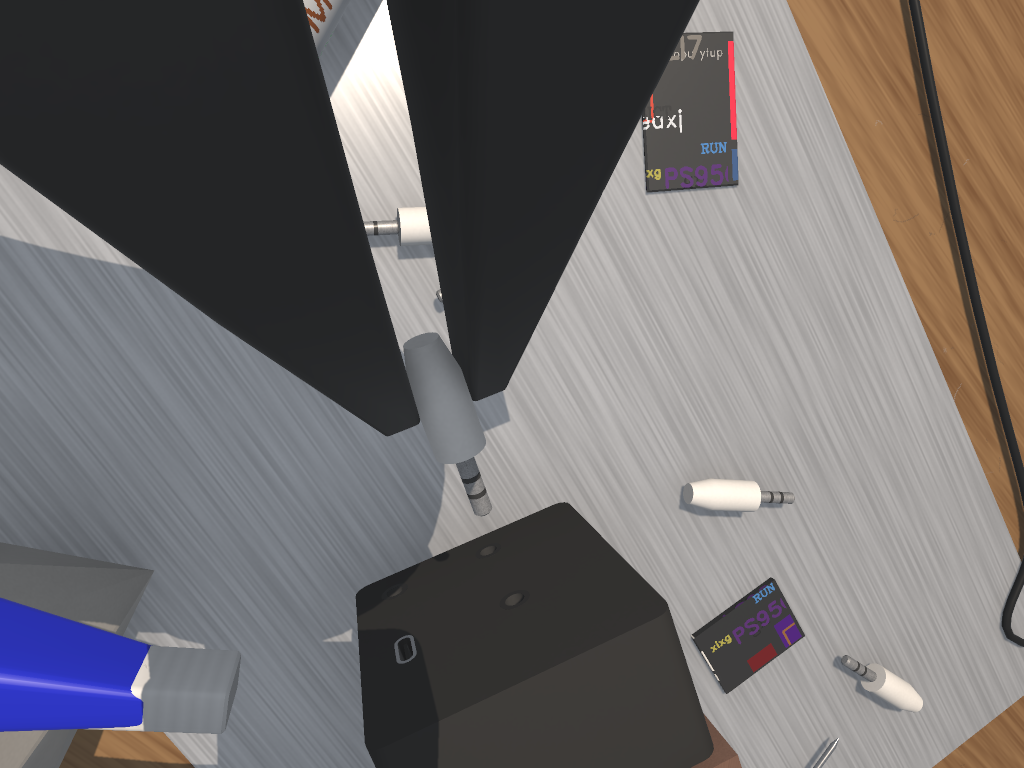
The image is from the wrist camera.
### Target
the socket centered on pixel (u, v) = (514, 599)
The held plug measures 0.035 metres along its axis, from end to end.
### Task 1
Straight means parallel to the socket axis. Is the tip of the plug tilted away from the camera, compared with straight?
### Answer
Yes
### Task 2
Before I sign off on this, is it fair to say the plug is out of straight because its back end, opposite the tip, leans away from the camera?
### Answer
No
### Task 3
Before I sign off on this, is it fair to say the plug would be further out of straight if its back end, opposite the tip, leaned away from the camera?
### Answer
No
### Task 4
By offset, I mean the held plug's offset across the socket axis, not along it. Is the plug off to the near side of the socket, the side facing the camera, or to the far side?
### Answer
near
